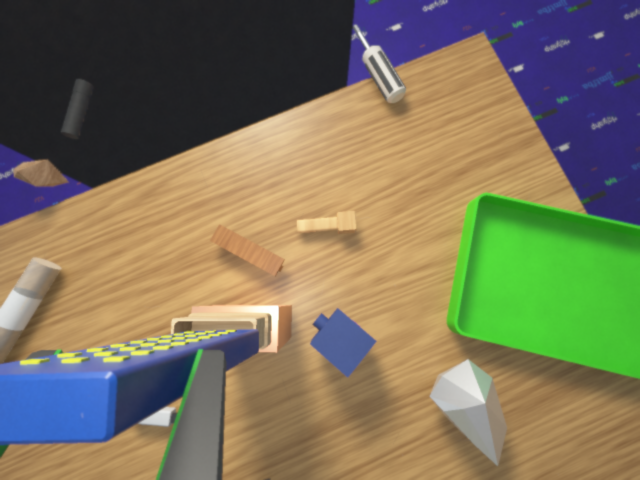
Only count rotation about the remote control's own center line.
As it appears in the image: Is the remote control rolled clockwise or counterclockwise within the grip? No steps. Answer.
counterclockwise
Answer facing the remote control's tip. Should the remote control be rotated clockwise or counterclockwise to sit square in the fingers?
counterclockwise
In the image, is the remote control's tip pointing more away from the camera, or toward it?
away
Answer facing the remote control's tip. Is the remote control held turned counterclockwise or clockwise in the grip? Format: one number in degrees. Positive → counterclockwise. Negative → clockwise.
-2
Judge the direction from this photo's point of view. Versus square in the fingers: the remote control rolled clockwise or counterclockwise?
counterclockwise
